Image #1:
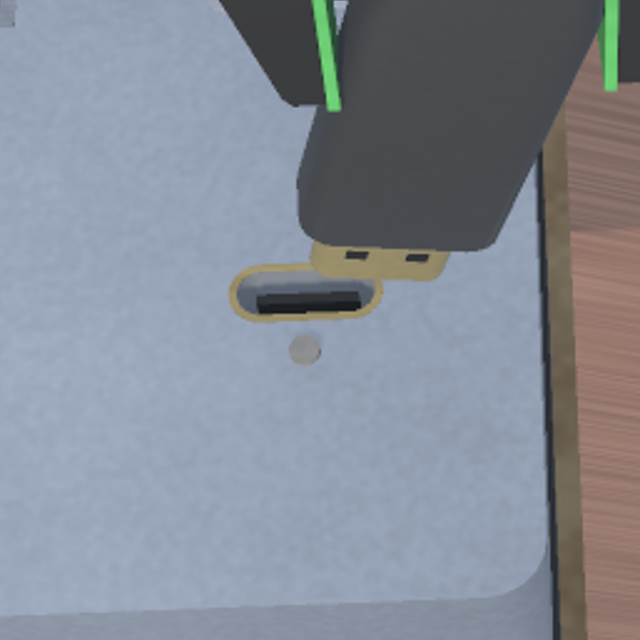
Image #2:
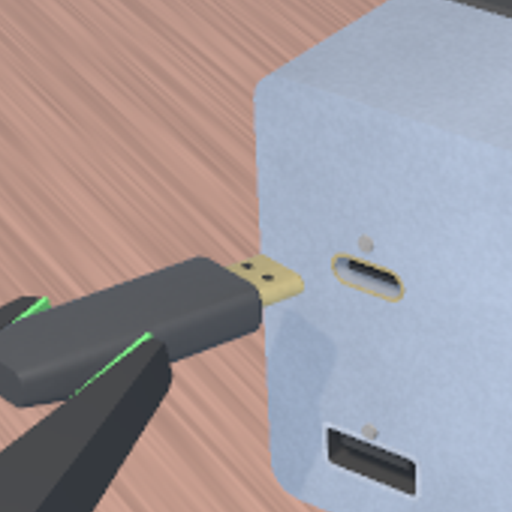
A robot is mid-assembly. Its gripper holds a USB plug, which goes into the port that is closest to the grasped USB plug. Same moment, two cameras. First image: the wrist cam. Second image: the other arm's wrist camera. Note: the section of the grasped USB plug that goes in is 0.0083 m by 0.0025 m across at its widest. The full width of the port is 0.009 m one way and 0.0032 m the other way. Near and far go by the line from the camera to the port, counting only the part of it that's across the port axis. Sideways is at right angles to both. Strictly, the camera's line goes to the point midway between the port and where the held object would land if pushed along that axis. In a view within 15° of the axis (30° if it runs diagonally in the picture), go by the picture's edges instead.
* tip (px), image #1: (376,262)
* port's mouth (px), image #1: (305,291)
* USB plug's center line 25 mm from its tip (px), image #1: (461,42)
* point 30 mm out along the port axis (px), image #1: (237,10)
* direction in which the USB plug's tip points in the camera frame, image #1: [-0.25, 0.34, 0.91]
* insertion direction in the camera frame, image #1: [0.01, 0.40, 0.92]
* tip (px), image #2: (282,273)
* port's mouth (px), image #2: (367,277)
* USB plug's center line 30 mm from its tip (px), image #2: (50,358)
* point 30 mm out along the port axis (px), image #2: (198,402)
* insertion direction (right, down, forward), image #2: [0.56, -0.47, 0.69]
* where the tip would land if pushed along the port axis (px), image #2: (328,240)
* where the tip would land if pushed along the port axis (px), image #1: (388,329)
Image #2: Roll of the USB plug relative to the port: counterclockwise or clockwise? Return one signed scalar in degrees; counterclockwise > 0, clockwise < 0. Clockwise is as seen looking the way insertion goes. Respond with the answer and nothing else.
3
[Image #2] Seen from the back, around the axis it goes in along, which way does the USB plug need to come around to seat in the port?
Clockwise
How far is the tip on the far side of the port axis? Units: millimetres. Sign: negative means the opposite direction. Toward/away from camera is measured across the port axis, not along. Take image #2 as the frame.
2
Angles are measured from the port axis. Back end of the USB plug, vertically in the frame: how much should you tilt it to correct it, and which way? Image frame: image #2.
13°, down
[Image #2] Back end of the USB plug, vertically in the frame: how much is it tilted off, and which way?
13°, up
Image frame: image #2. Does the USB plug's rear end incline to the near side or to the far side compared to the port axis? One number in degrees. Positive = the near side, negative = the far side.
-8
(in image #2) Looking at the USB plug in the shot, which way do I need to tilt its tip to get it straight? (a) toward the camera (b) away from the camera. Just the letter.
b
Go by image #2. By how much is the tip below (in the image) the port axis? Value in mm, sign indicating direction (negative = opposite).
-6
